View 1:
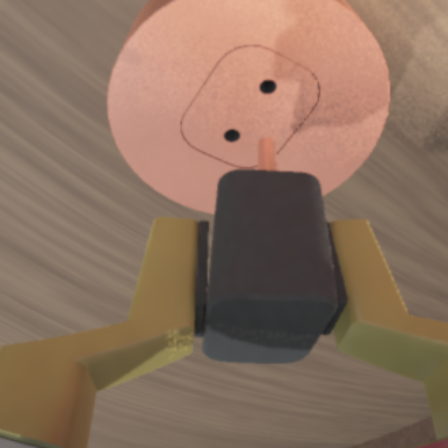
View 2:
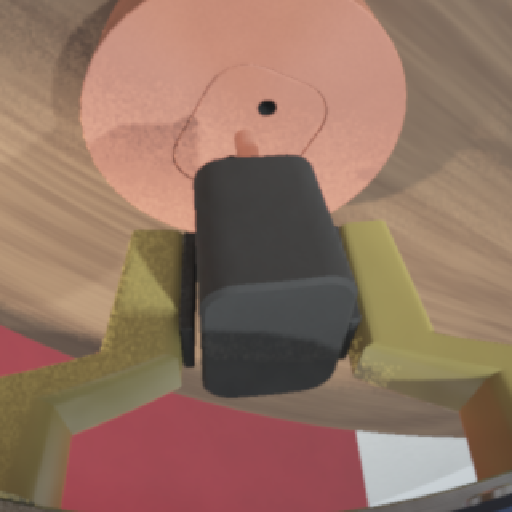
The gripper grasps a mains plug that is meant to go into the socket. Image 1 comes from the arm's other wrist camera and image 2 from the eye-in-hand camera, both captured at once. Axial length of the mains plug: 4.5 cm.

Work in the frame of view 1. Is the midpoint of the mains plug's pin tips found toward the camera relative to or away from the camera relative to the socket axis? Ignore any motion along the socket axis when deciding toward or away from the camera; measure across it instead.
Away
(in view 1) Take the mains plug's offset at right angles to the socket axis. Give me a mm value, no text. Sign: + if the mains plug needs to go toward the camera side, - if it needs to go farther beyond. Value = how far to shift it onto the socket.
5
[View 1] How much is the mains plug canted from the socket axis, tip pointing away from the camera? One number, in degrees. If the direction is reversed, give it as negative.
-3
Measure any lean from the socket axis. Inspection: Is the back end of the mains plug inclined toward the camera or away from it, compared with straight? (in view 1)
The back end is inclined 3° away from the camera.
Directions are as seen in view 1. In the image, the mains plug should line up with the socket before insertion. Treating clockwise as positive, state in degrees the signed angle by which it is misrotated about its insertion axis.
-26°
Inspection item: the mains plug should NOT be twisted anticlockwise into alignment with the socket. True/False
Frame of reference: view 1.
True
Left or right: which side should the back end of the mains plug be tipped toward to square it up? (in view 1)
Right
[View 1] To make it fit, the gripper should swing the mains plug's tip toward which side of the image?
Left
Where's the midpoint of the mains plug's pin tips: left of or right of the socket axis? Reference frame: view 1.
Right
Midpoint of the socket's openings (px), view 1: [249, 112]
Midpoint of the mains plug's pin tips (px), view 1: [261, 170]
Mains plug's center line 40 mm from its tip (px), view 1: [263, 313]
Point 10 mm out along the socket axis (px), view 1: [251, 133]
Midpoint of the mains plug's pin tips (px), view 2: [243, 172]
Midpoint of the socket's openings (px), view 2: [248, 136]
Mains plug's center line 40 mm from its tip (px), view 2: [270, 324]
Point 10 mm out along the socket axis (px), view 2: [251, 162]
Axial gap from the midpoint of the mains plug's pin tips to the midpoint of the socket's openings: 19 mm
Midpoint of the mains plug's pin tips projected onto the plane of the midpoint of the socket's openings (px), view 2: [239, 121]
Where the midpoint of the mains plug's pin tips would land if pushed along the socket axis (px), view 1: [256, 126]
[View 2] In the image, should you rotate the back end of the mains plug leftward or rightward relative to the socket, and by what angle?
Leftward, 3°
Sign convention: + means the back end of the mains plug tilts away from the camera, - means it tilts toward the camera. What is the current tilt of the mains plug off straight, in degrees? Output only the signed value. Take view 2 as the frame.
-4
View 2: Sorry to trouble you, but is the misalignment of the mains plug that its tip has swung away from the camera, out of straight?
Yes
